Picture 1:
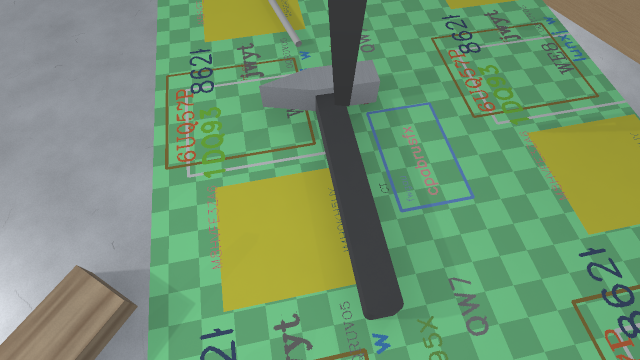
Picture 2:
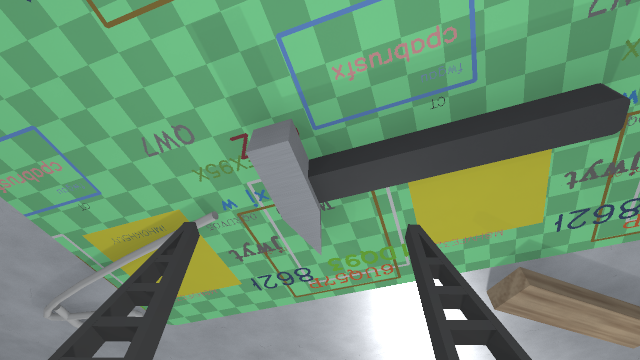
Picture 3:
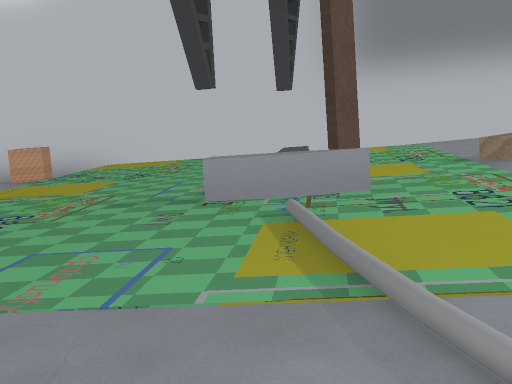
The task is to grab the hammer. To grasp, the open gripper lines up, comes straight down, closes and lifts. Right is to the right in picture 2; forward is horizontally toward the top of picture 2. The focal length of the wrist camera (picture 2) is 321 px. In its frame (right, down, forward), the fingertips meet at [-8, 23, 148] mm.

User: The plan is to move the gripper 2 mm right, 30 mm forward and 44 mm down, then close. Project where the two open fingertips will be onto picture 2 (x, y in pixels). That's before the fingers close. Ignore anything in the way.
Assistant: [213, 125] and [402, 127]

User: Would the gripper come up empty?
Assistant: Yes

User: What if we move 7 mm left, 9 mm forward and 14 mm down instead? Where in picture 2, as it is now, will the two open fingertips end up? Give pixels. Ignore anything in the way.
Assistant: [186, 193] and [388, 195]

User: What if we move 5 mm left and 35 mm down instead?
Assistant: [208, 181] and [384, 183]

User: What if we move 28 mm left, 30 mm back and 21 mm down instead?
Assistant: [172, 237] and [341, 238]

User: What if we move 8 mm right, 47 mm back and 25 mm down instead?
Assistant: [240, 252] and [397, 253]

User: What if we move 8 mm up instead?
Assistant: [191, 242] and [410, 245]

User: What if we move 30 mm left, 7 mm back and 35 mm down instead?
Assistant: [165, 190] and [337, 191]

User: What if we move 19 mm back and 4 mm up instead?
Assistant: [204, 261] and [401, 263]
